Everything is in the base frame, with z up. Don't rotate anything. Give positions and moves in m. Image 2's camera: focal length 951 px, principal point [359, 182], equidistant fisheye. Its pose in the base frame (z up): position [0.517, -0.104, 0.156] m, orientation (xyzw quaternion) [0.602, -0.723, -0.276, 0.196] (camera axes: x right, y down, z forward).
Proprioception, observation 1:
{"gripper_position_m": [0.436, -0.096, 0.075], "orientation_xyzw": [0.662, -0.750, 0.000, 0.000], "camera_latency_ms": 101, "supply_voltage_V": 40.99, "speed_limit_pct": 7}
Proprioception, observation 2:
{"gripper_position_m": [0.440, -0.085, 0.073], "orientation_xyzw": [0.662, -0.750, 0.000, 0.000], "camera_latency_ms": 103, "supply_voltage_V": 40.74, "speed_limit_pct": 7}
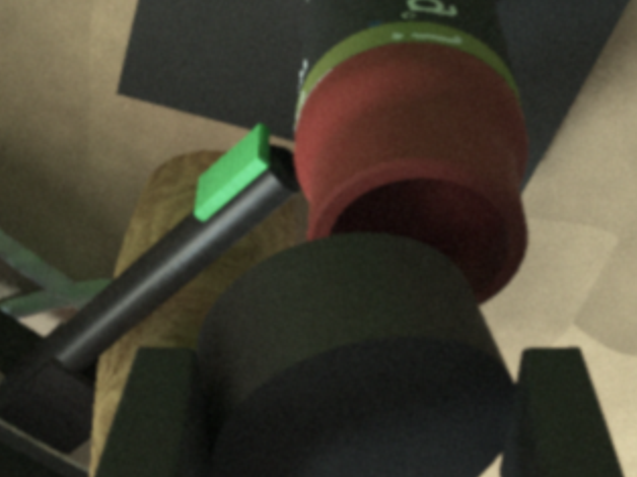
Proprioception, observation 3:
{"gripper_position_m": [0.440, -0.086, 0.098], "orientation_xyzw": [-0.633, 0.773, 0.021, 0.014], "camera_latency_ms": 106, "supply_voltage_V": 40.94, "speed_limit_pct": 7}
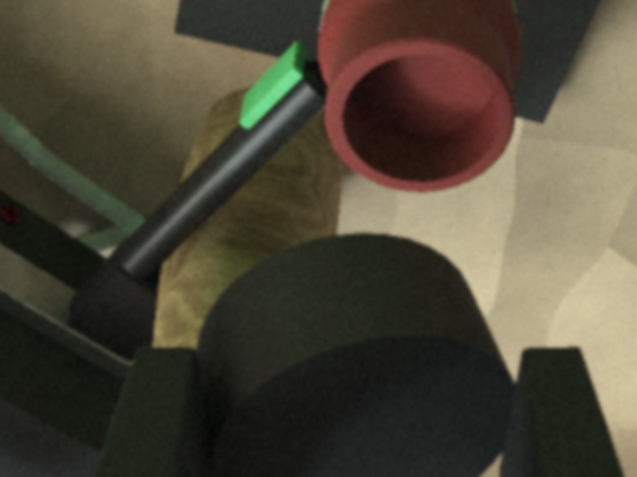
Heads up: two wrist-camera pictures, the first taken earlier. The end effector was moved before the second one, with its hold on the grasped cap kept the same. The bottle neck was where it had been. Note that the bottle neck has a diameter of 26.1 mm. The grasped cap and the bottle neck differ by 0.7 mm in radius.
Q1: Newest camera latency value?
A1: 106 ms
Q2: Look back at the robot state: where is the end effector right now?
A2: [0.440, -0.086, 0.098]
